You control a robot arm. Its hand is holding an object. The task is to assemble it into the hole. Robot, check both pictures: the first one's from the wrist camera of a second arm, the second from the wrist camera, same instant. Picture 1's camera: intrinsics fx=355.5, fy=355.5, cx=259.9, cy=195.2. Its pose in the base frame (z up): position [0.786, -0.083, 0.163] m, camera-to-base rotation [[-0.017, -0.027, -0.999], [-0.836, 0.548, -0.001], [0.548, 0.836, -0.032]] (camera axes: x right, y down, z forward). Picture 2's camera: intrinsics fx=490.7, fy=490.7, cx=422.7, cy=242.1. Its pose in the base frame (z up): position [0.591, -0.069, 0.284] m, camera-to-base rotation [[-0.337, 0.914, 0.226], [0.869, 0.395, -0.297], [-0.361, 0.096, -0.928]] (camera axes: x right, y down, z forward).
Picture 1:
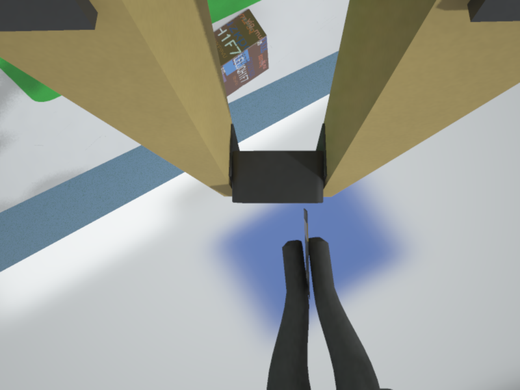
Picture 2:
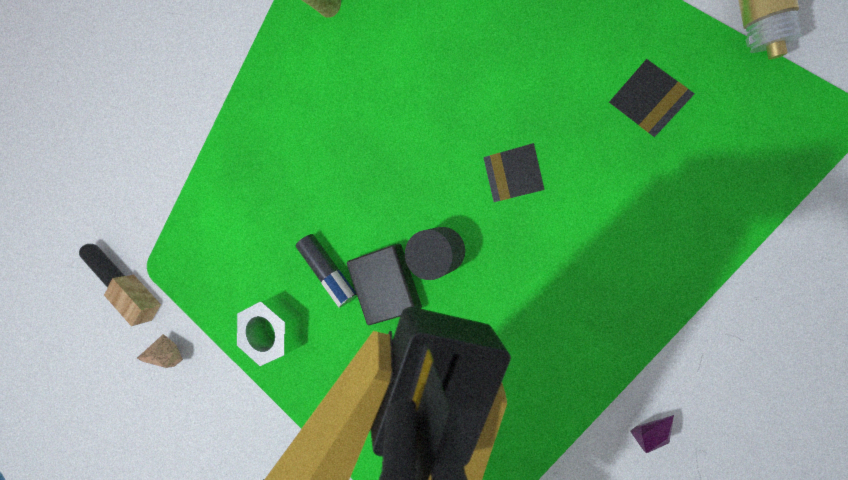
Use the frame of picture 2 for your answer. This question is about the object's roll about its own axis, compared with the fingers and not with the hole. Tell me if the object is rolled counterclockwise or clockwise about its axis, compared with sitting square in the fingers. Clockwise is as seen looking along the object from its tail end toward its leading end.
clockwise
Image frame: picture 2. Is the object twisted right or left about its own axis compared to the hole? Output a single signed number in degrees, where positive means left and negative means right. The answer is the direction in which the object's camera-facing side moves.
2
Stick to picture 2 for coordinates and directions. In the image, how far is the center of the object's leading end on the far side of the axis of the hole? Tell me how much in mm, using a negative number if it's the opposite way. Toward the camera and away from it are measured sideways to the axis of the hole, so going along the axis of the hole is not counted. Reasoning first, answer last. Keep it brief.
Picture 2: leading end at (412, 388), hole at (439, 400)
Picture 1: leading end at (305, 209), hole at (280, 203)
Let g be the gap along the axis, d the offset away from picture 2's camera, and s the offset to the right in picture 2
s ≈ -5.9 mm
In picture 2 it looks -5.0 mm out along the axis: 0.61 g + 0.8 d + 0.03 s = -5.0
In picture 1 it looks 2.4 mm out along the axis: 1.0 g - 0.01 d = 2.4
Solving: g = 2.3 mm, d = -7.8 mm
So: -7.8
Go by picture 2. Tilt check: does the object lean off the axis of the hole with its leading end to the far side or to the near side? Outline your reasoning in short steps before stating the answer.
If it were straight, the object would be seen about 35° from end-on
It's seen about 33° from end-on
Its tail end leans 35 - 33 = 2° to the near side, so its leading end points to the far side
So: far side
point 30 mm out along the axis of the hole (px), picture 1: (280, 286)
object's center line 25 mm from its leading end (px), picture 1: (307, 277)
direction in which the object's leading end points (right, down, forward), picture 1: [-0.03, -1.00, 0.00]
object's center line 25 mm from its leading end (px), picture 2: (428, 454)
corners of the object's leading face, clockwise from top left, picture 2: (424, 344), (426, 344), (400, 431), (398, 430)
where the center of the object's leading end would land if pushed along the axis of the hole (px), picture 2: (410, 383)
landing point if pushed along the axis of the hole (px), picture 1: (305, 203)
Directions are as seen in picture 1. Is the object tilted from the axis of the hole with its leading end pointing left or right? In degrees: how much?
left, 2°
